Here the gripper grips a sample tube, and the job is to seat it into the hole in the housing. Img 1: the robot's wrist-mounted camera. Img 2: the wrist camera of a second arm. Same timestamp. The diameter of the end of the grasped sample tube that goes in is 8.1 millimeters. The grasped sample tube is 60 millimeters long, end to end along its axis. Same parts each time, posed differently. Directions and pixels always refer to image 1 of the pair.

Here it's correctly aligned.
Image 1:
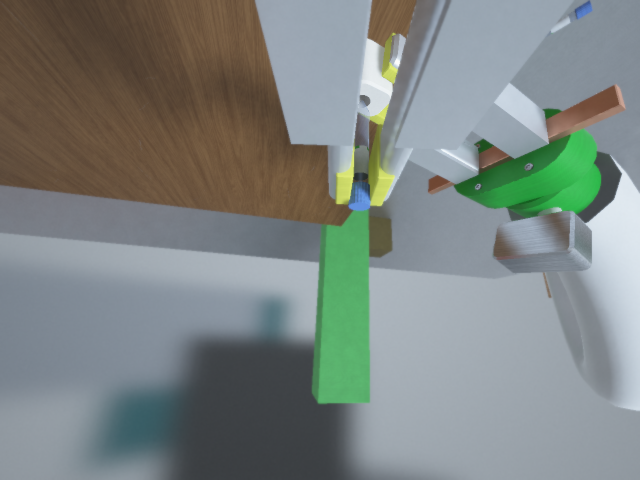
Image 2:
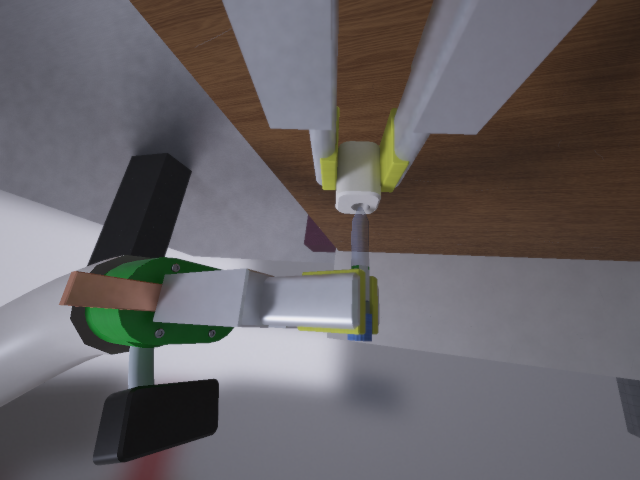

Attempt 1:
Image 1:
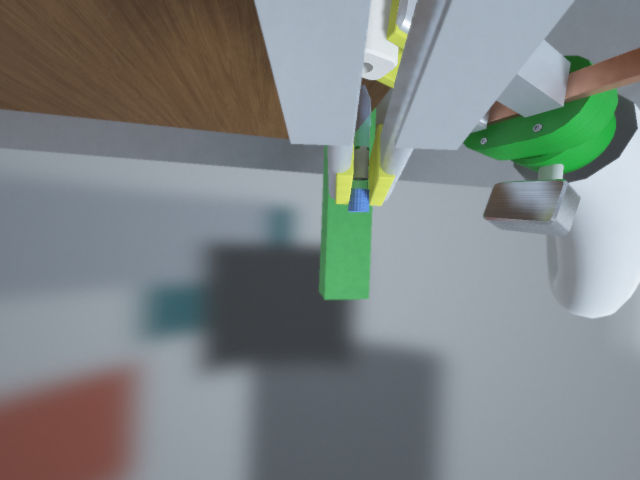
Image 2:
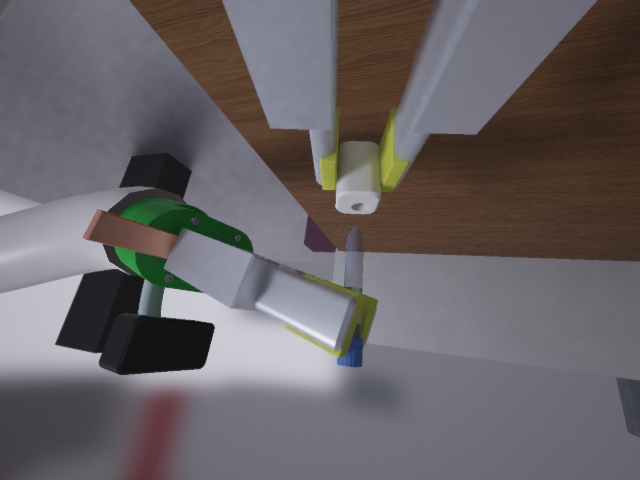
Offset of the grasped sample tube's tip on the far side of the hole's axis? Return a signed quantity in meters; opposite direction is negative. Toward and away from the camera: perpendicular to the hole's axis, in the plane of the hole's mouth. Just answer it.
-0.0022
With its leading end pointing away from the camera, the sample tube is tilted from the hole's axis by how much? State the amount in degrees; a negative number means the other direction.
2

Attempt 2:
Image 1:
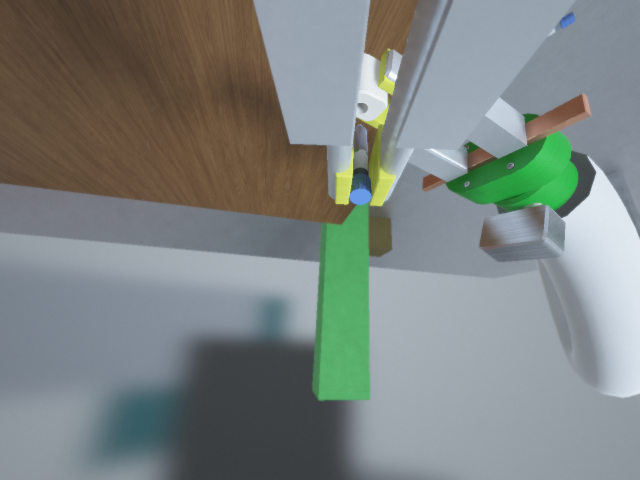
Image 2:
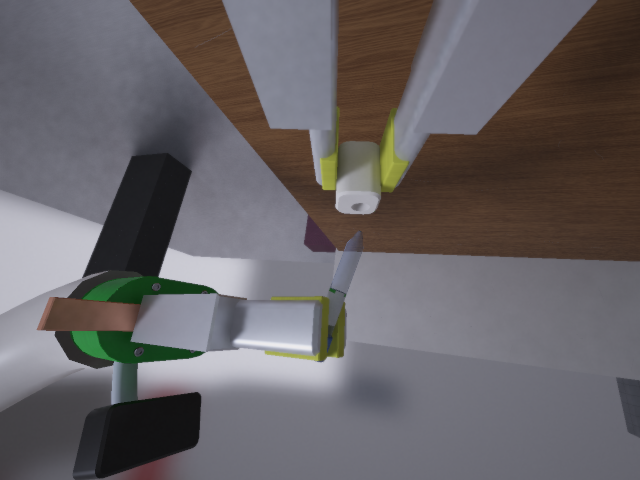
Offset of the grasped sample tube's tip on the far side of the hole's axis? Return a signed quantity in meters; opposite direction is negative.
-0.0001
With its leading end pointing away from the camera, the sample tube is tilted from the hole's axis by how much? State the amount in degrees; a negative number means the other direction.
22

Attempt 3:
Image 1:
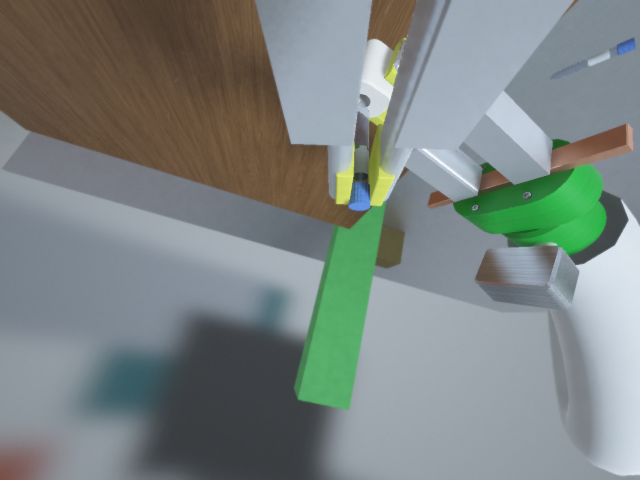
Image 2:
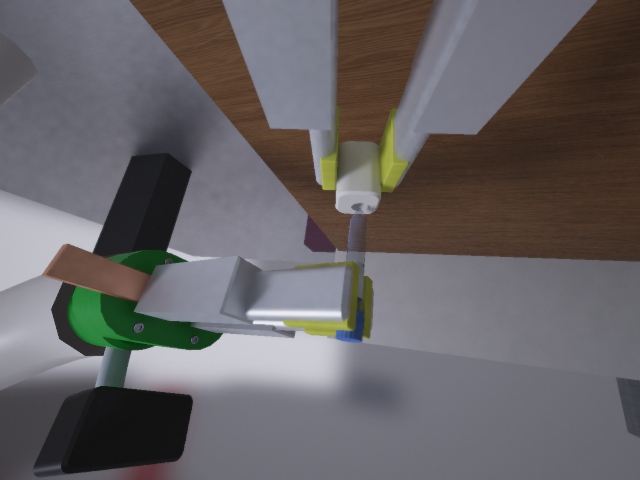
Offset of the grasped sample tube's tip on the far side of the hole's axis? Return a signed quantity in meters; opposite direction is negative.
-0.0003
